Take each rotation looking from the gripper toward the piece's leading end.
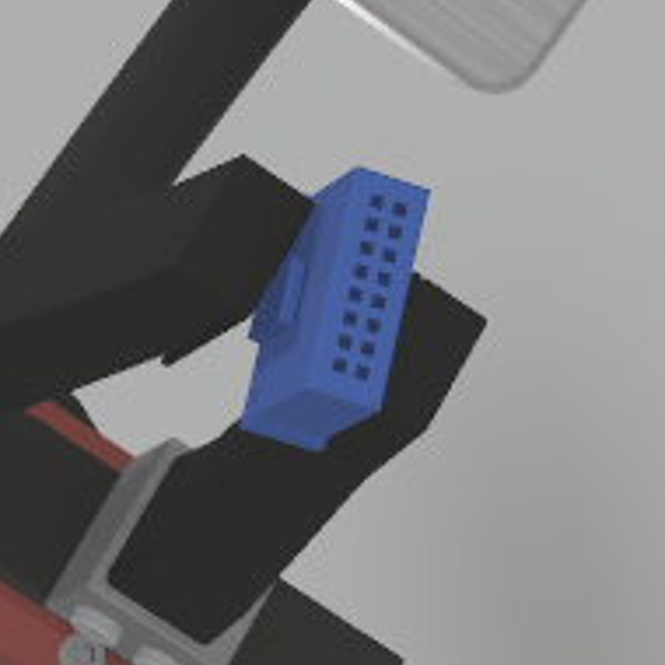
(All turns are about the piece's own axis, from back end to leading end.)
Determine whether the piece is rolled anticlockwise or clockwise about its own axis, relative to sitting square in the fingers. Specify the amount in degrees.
Clockwise, 16.7°
